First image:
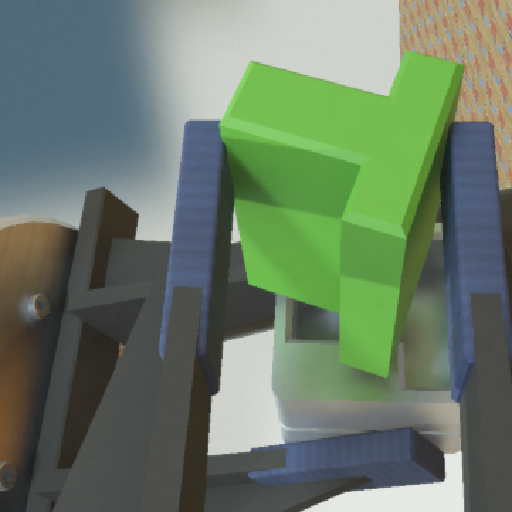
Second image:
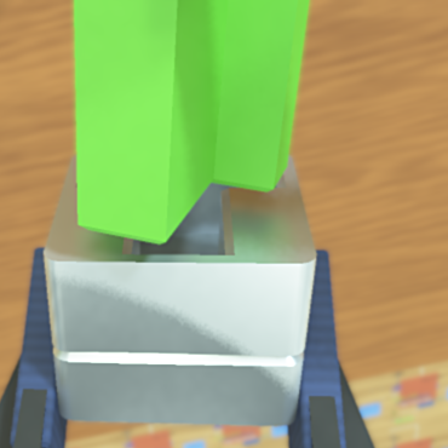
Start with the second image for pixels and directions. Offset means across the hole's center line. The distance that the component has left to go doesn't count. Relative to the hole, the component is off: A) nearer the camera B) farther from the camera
A

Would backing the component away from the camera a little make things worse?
No

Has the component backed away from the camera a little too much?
No

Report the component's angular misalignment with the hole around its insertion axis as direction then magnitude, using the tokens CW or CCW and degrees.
CW 17.9

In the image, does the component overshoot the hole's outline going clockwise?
Yes.

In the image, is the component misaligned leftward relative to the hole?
Yes

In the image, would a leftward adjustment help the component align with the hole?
No

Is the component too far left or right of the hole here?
left

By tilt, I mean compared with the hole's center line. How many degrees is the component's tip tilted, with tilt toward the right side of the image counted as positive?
-2.3°

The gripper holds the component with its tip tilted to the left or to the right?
The tip is tilted to the left.

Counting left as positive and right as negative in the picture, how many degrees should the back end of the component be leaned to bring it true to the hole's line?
2.3°
